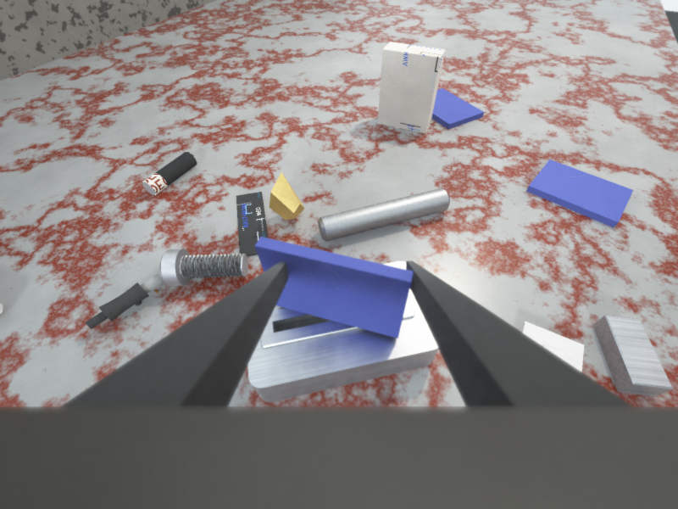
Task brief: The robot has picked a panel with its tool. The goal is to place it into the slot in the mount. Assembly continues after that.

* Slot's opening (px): (337, 314)
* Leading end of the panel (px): (336, 316)
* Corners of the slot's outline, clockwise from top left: (272, 321), (396, 296), (400, 307), (273, 332)
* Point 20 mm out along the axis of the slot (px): (336, 294)
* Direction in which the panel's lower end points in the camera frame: [0.02, 0.63, 0.78]
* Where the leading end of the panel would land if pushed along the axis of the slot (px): (336, 317)
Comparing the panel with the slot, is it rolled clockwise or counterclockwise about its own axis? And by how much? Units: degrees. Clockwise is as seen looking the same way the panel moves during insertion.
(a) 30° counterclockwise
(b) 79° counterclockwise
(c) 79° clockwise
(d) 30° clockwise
d
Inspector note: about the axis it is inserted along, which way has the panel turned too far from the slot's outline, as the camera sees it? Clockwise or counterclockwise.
clockwise
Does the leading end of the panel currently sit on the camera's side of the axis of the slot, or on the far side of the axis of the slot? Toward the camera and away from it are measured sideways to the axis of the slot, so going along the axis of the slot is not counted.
Camera's side
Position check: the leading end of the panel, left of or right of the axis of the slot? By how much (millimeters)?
0.4 mm left
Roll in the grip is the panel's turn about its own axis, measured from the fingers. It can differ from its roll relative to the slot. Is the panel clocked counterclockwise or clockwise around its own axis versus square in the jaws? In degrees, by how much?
17° clockwise
